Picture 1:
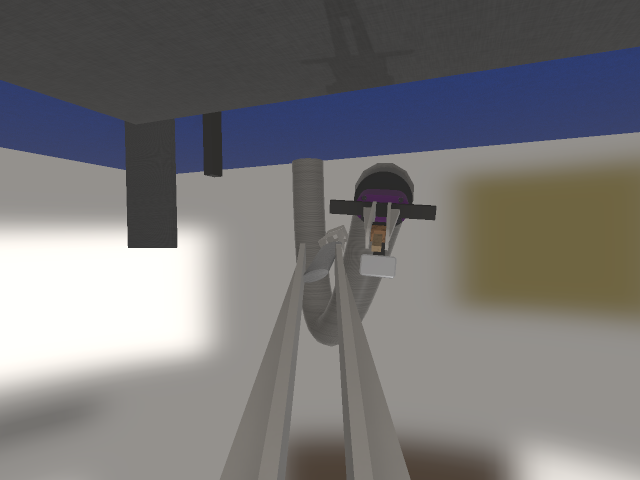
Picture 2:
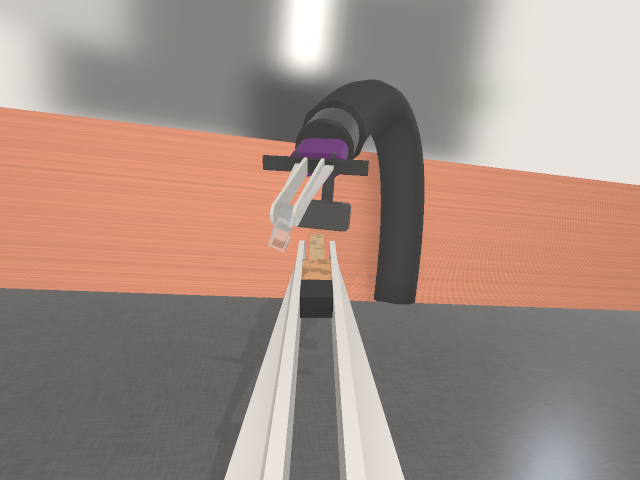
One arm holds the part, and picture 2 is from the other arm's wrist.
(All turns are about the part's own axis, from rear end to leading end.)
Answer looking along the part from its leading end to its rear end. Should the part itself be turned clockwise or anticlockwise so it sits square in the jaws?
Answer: anticlockwise
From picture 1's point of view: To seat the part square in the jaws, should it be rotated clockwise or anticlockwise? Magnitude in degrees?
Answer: clockwise, 24°
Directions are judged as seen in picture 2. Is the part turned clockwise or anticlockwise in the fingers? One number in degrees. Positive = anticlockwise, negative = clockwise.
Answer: -24
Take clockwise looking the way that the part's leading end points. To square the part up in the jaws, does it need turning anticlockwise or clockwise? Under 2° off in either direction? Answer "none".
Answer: clockwise
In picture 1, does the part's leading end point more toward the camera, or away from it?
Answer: away
